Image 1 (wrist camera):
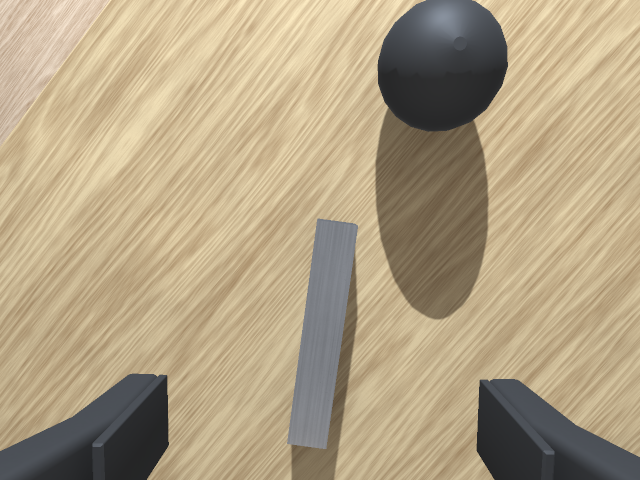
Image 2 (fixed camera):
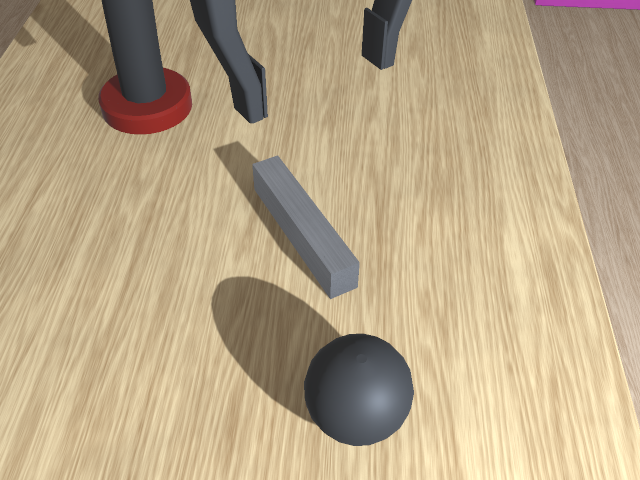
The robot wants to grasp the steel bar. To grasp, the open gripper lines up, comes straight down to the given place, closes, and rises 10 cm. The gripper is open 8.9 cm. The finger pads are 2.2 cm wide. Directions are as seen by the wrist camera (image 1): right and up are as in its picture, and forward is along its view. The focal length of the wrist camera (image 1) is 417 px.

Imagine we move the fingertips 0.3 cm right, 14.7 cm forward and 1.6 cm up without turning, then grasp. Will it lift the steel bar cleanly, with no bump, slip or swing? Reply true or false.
true
